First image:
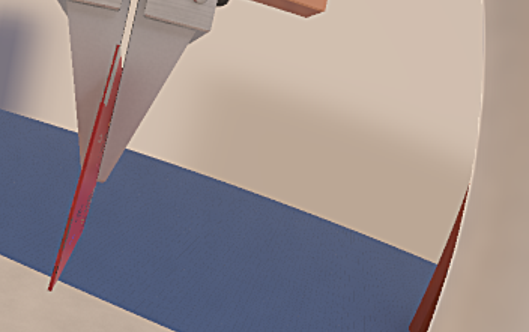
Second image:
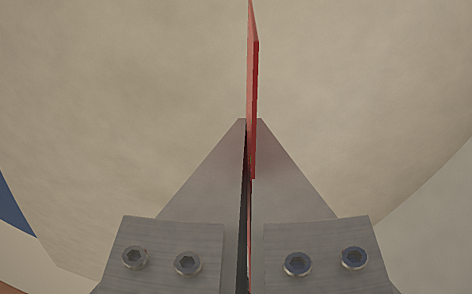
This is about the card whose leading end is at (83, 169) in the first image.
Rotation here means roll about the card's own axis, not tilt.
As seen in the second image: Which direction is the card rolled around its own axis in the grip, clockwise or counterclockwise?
Counterclockwise
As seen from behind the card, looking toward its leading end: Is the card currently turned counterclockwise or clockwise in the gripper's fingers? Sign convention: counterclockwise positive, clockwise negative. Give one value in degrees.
2
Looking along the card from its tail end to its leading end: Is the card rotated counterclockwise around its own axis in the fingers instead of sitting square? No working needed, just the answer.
Yes
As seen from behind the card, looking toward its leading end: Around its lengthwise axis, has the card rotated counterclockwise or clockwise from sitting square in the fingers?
Counterclockwise
